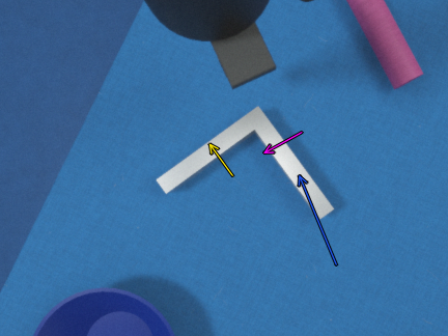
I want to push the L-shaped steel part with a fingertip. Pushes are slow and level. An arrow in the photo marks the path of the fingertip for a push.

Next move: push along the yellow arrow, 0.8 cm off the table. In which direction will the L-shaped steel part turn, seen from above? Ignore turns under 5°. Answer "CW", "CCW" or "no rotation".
CW

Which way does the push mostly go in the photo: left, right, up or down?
up

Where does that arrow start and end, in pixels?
From [232, 175] to [210, 144]
